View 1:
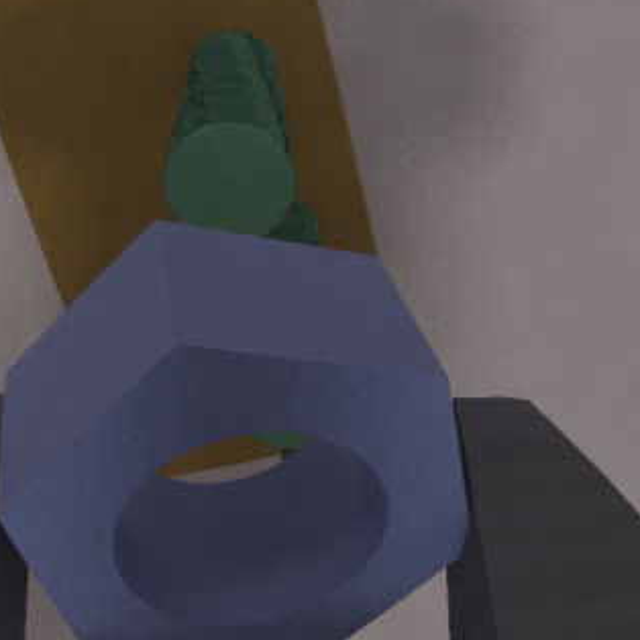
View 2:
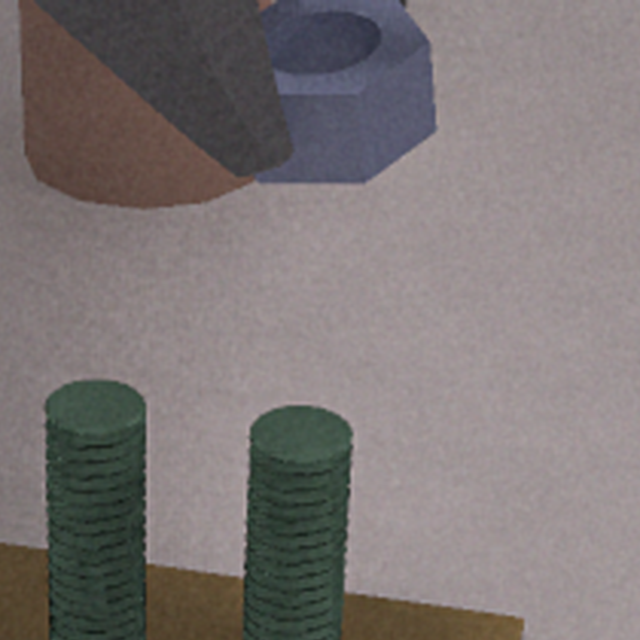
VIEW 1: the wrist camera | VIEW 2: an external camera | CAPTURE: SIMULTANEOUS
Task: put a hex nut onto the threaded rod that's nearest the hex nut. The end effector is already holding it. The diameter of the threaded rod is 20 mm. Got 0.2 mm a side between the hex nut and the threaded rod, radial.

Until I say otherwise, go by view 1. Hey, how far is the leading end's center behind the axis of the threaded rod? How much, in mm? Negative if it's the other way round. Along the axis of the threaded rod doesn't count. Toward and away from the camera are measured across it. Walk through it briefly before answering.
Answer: View 1: leading end at (219,397), threaded rod at (228,186)
View 2: leading end at (330,132), threaded rod at (301,429)
Let g be the gap along the axis, d the offset away from view 1's camera, and s the offset to the right in view 1
s ≈ -0.2 mm
In view 1 it looks 18.3 mm out along the axis: 0.35 g + 0.94 d = 18.3
In view 2 it looks 50.3 mm out along the axis: 0.86 g + 0.24 d - 0.45 s = 50.3
Solving: g = 59.1 mm, d = -2.5 mm
=> -2.5

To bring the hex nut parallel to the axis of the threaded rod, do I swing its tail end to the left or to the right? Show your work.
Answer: Leading end at (219,397)
10 mm back along its center line: (237,474)
If it were straight, that would be at (216,468)
The difference has a component of 21.6 px to the right
At about 12.84 px/mm, that's 21.6 / 12.84 = 1.7 mm
Its tail end leans asin(1.7 / 10) = 10° that way, so its leading end points to the left
=> Left

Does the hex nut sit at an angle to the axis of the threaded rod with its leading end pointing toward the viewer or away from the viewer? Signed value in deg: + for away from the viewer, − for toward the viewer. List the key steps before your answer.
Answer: Leading end at (219,397)
10 mm back along its center line: (237,474)
If it were straight, that would be at (216,468)
The difference has a component of 6.8 px away from the viewer
At about 9.93 px/mm, that's 6.8 / 9.93 = 0.7 mm
Its tail end leans asin(0.7 / 10) = 4° that way, so its leading end points toward the viewer
=> -4
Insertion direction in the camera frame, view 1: [-0.01, -0.40, 0.92]
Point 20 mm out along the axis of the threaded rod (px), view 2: (306,333)
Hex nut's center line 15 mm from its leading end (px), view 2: (321,53)
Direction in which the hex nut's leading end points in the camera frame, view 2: [0.16, 0.68, 0.71]
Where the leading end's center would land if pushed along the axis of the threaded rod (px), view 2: (314,433)
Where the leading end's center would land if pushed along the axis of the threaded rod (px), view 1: (228,169)
